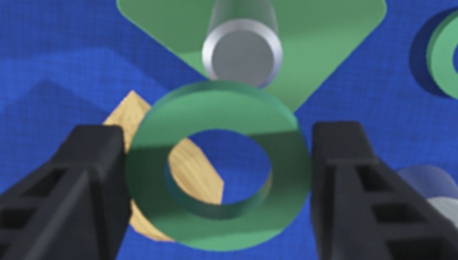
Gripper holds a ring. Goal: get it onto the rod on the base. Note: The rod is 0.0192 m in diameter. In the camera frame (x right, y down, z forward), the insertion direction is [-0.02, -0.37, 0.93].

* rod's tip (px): (242, 60)
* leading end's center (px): (220, 161)
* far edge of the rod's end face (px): (240, 89)
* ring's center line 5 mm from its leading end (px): (218, 175)
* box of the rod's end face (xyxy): [210, 29, 274, 89]
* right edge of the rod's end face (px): (274, 62)
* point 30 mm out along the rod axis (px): (241, 116)
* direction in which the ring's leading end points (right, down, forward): [-0.01, -0.38, 0.93]
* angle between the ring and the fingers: 2 deg
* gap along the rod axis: 26.7 mm
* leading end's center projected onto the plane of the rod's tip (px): (225, 104)
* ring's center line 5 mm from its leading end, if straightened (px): (219, 175)

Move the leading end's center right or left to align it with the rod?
right

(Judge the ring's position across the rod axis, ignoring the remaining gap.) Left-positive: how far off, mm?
3.5 mm

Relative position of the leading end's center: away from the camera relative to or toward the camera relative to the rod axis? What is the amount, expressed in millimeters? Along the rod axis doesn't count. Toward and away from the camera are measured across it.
away, 11.7 mm
